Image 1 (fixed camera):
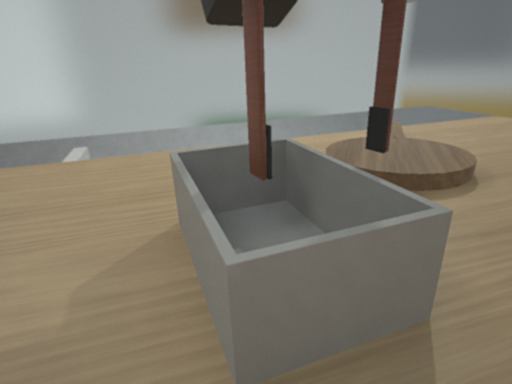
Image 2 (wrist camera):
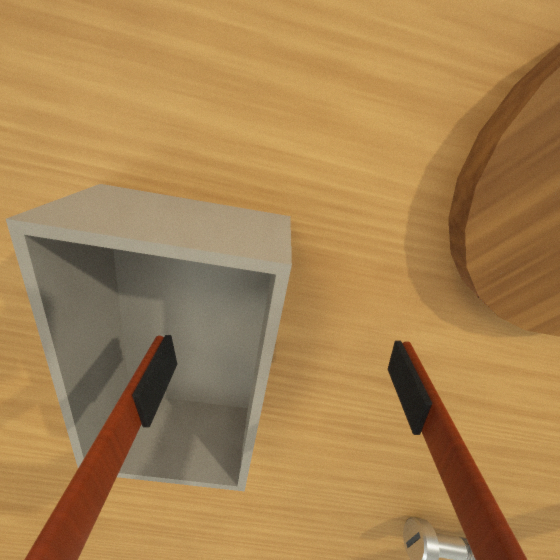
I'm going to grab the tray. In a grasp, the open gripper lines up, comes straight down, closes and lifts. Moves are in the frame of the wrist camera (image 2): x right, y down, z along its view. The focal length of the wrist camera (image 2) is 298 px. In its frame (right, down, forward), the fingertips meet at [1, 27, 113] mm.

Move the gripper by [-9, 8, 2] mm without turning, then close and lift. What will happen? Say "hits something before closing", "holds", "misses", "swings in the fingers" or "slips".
holds

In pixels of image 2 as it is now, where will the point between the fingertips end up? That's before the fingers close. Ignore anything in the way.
[258, 372]

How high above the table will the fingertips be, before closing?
43 mm
